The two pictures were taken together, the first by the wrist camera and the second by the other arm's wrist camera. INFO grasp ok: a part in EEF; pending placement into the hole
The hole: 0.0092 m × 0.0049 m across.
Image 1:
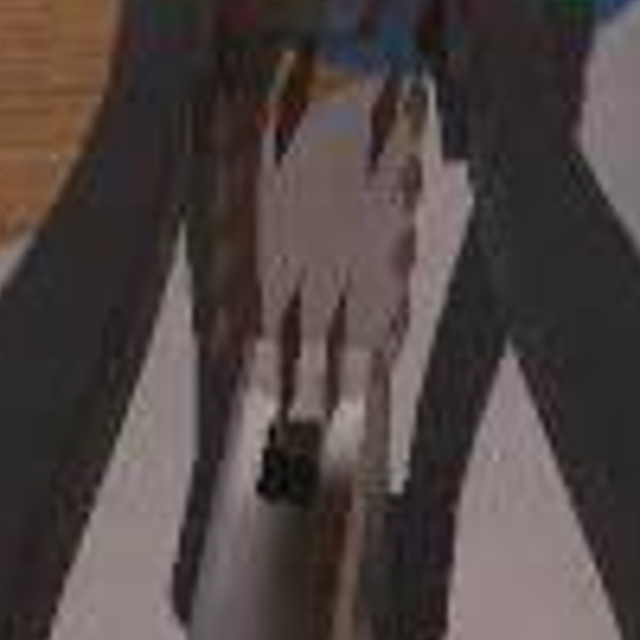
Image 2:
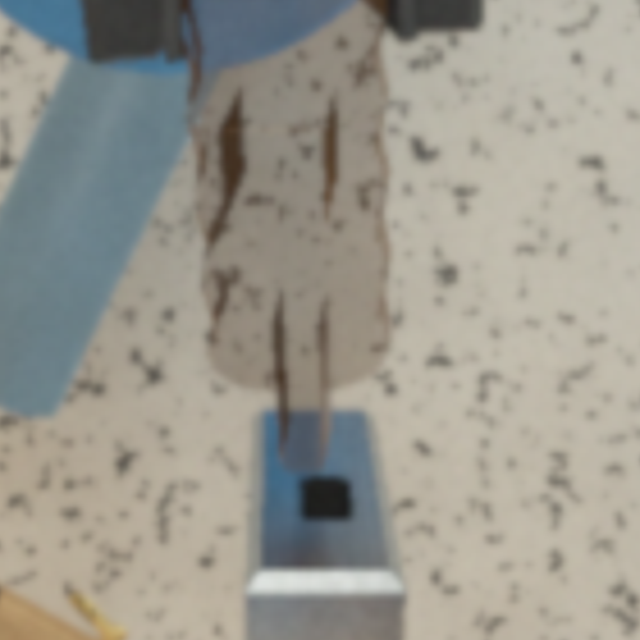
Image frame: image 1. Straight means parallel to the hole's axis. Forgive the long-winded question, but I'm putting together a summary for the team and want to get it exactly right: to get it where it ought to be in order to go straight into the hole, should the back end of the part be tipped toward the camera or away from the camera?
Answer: Toward

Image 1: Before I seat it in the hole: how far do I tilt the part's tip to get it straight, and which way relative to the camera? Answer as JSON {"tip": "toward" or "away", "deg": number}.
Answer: {"tip": "away", "deg": 9}

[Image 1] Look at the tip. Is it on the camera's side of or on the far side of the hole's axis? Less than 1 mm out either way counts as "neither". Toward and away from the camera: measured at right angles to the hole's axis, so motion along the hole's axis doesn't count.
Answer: neither

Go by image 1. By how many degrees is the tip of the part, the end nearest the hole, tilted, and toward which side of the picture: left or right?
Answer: 5° to the left

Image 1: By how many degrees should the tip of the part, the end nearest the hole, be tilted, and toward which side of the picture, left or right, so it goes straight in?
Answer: 5° to the right
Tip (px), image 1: (308, 426)
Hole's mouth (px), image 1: (290, 460)
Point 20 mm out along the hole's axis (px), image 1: (277, 319)
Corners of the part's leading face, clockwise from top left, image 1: (300, 392), (340, 401), (316, 460), (275, 451)
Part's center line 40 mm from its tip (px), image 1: (327, 32)
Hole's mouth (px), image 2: (325, 498)
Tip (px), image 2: (306, 447)
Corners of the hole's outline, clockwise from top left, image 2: (297, 476), (350, 476), (356, 521), (299, 521)
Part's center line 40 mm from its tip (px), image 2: (284, 2)
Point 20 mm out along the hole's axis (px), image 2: (329, 286)
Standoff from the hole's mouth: 5.2 mm
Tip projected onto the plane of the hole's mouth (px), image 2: (306, 499)
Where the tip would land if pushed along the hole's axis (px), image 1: (310, 459)

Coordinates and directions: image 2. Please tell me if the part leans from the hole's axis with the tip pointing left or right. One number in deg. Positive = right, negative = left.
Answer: +3

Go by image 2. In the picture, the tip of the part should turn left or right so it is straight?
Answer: left
